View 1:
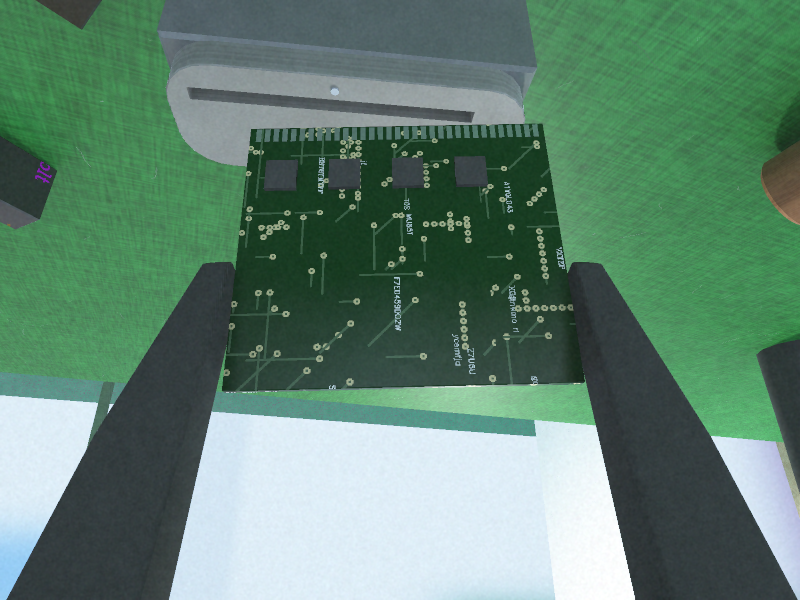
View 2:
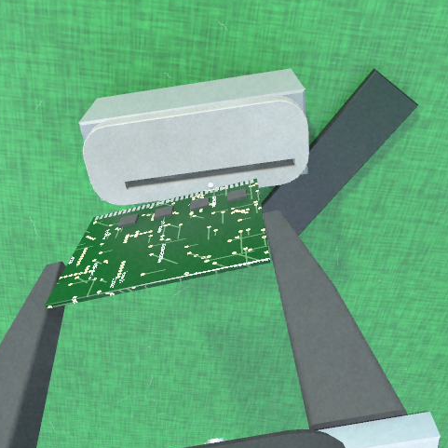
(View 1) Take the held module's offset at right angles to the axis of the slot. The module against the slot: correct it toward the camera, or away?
away
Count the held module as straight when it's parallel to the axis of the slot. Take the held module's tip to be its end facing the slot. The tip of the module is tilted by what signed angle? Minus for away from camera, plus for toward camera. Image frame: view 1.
+2.9°
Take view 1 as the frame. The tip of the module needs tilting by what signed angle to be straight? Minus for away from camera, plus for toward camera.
-2.9°
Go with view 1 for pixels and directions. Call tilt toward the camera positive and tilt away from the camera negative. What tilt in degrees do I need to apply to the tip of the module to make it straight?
-2.9°
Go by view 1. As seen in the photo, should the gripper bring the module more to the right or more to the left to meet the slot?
It should bring it more to the left.
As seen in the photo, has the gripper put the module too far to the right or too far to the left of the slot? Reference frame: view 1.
It has put it too far to the right.
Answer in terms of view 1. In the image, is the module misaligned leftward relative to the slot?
No
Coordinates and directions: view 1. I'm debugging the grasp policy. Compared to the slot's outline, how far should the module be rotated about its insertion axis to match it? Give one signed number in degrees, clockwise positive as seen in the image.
6.8°
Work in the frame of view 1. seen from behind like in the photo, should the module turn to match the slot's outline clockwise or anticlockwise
clockwise
